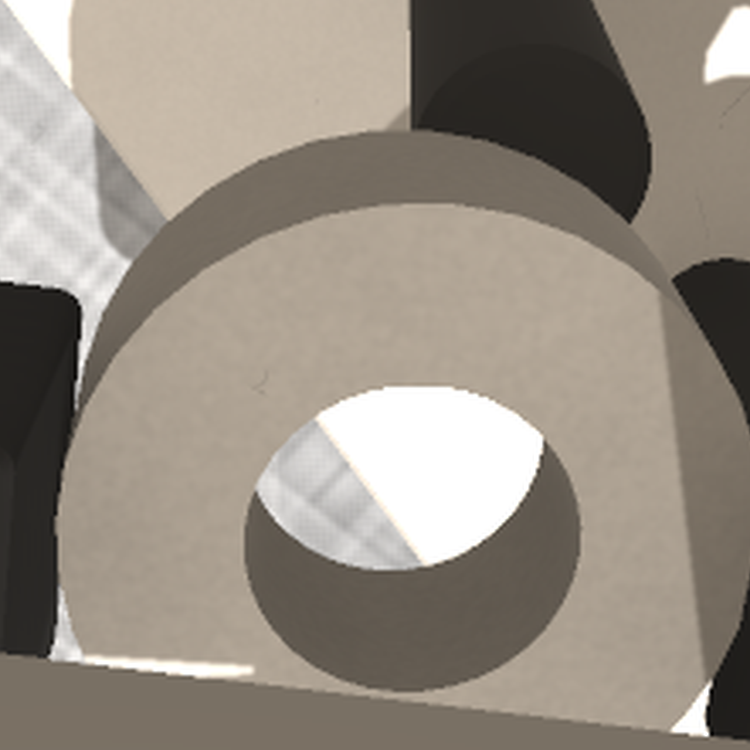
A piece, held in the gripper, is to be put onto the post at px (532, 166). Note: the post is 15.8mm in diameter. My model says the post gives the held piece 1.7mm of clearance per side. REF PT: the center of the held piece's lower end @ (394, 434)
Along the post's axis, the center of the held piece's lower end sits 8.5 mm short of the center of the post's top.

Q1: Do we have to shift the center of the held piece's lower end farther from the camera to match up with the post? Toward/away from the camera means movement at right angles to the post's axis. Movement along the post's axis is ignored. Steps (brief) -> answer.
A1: Leading end at (394, 434), post at (532, 166)
Gap along the axis ≈ 8.5 mm
Pushed straight on, it lands at (394, 386)
Its miss has a component of 207.4 px farther from the camera
Scale that way ≈ 14.26 px/mm
Offset = 207.4 / 14.26 = 14.5 mm
Answer: no
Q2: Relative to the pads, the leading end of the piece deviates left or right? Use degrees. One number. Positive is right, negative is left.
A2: -4
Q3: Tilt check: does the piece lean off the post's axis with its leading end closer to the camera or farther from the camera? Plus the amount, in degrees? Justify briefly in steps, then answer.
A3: Leading end at (394, 434)
10 mm back along its center line: (405, 499)
If it were straight, that would be at (393, 499)
The difference has a component of 1.8 px farther from the camera
At about 15.33 px/mm, that's 1.8 / 15.33 = 0.1 mm
Its tail end leans asin(0.1 / 10) = 1° that way, so its leading end points closer to the camera
Answer: closer, 1°
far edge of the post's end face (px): (539, 266)
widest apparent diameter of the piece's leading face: 627 px
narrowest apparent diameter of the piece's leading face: 574 px
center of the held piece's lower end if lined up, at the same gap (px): (540, 203)
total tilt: 4°
